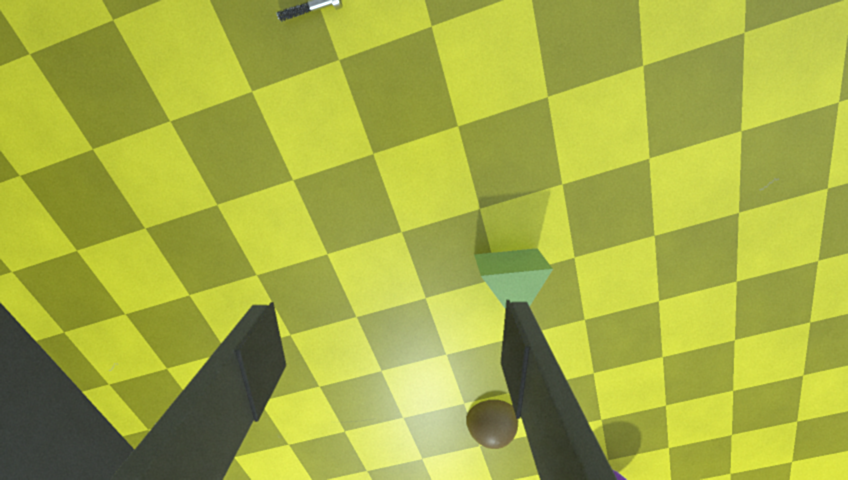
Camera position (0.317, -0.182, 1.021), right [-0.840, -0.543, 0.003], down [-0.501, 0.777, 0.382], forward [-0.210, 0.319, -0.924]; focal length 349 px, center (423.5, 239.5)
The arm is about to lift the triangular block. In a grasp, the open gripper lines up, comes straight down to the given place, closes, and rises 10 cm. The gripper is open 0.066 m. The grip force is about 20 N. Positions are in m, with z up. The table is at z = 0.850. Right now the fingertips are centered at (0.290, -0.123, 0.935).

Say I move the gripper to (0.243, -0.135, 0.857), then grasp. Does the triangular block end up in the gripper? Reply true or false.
true

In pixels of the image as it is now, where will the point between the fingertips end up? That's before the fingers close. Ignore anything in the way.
(492, 262)

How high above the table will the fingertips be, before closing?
0.007 m

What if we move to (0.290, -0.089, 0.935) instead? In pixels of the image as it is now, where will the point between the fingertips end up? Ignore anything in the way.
(339, 404)

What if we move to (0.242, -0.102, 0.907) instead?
(469, 375)

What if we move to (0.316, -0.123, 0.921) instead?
(324, 268)

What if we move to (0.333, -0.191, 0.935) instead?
(383, 14)
